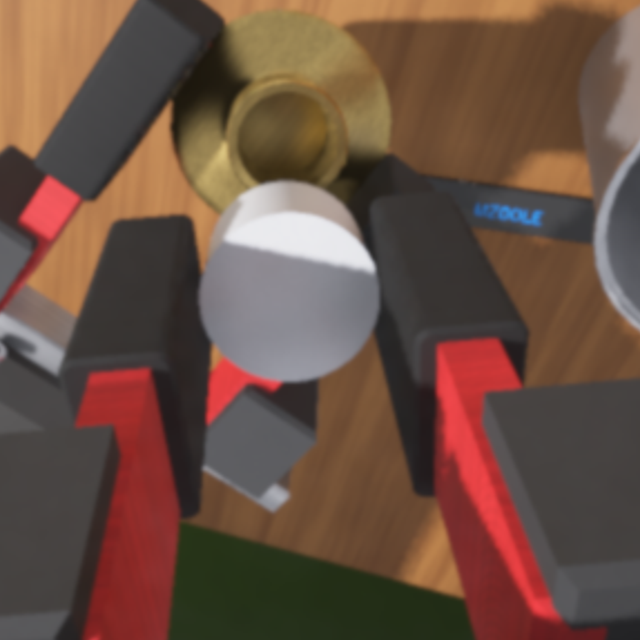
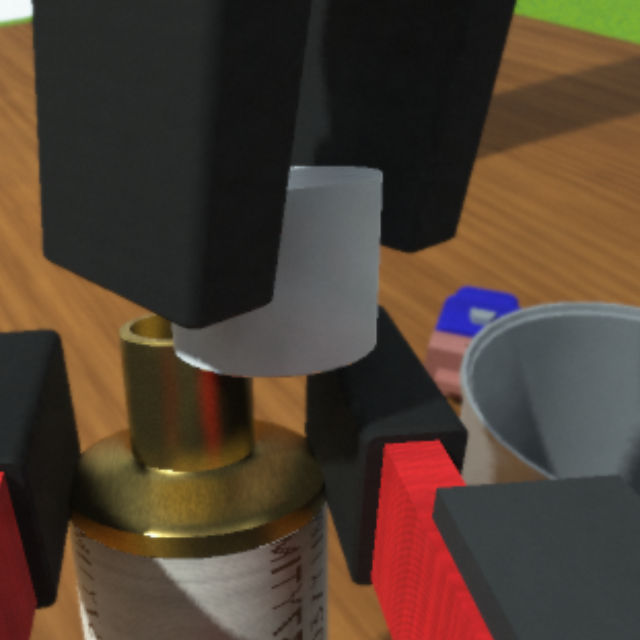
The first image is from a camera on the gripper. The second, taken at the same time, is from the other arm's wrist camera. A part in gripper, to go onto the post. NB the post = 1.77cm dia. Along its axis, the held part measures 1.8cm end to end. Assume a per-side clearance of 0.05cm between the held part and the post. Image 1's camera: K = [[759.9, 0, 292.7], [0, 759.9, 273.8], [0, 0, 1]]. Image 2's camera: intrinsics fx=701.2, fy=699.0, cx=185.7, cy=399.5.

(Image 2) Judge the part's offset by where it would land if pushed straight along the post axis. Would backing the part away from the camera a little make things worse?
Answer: No

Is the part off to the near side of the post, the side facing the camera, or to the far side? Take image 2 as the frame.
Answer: near

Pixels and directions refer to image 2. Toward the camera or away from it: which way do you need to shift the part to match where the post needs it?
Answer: Away

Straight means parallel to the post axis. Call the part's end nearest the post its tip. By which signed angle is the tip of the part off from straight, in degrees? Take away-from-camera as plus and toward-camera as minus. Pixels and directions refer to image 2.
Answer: +2°

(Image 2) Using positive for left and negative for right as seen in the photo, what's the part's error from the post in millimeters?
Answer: -10.8 mm
